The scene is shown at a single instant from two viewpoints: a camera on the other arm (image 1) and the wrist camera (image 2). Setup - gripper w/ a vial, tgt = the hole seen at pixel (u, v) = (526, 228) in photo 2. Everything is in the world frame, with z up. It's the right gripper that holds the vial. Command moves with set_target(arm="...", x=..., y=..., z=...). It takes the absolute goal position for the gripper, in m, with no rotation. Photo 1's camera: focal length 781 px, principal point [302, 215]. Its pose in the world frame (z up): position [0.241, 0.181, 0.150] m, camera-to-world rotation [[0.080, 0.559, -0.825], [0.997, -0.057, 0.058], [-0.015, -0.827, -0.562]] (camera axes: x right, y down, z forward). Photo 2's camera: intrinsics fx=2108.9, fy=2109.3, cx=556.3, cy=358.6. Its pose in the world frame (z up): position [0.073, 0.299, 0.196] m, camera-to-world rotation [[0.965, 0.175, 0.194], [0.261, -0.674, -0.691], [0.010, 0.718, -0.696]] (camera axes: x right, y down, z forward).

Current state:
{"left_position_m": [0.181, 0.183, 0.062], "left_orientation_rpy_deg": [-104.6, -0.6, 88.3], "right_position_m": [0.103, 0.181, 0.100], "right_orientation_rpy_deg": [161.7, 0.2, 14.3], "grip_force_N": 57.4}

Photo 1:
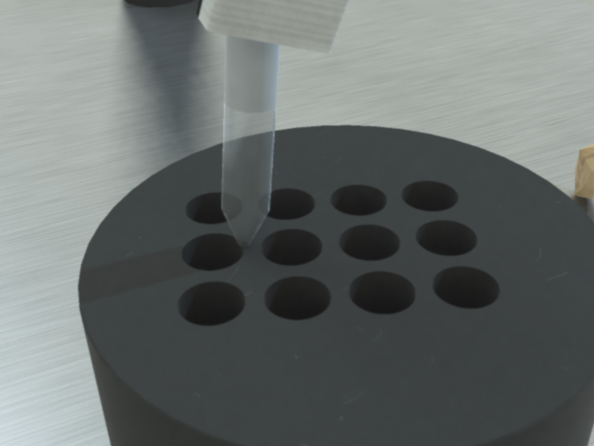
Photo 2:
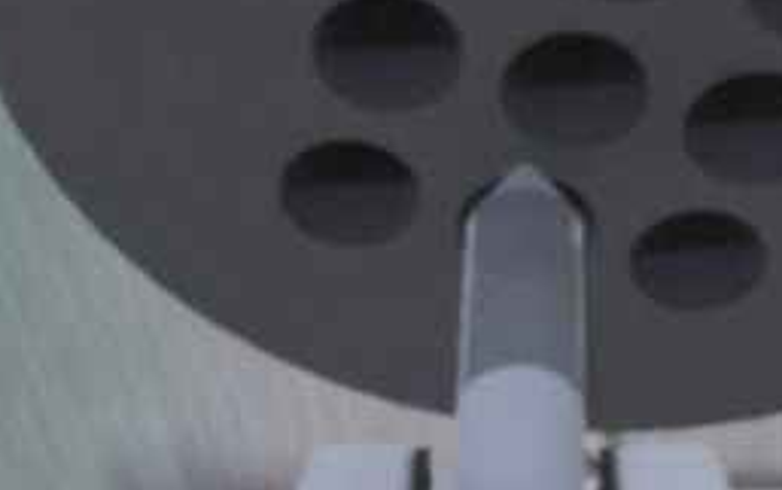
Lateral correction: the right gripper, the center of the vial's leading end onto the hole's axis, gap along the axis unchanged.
set_target(arm="right", x=0.105, y=0.174, z=0.100)
